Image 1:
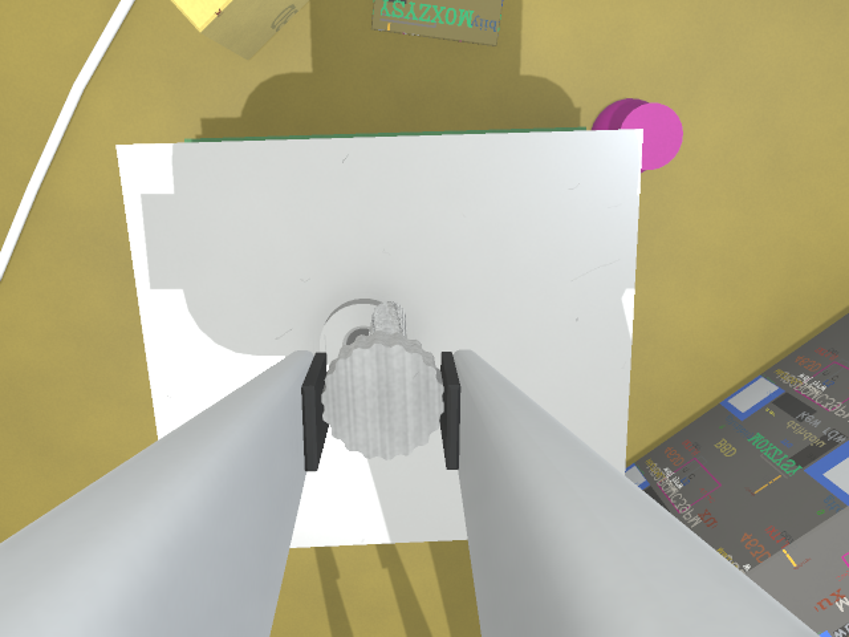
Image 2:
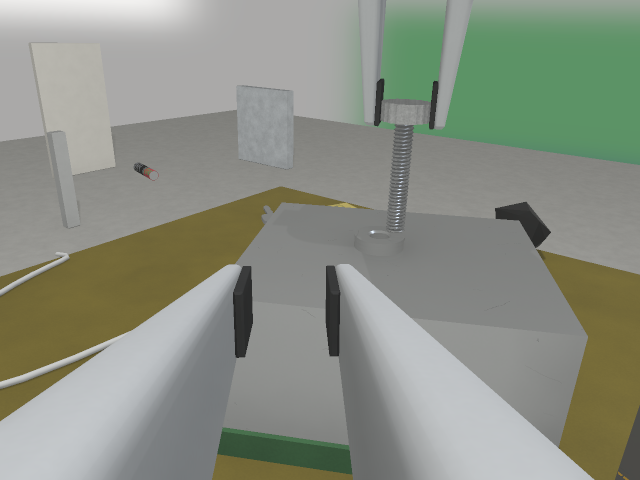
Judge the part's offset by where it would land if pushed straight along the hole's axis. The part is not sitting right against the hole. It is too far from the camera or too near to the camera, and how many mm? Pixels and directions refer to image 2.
Too far from the camera, by 6.7 mm.

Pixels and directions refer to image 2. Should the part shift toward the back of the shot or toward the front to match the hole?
Toward the front

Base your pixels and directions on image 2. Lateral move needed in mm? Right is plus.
-6.3 mm
